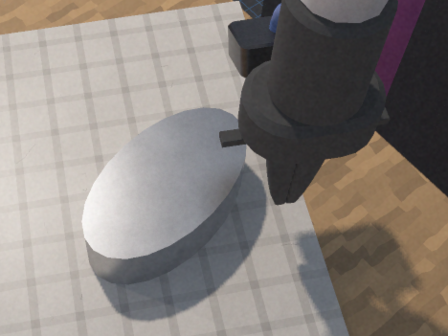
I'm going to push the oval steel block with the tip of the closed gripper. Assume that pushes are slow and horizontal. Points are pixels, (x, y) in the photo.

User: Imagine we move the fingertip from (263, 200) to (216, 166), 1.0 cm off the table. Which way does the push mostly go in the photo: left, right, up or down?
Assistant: left

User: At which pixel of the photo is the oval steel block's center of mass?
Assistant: (166, 193)

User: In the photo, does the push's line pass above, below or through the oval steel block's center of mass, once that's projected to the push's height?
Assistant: Above it

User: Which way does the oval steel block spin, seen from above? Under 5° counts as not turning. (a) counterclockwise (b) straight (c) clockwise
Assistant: a
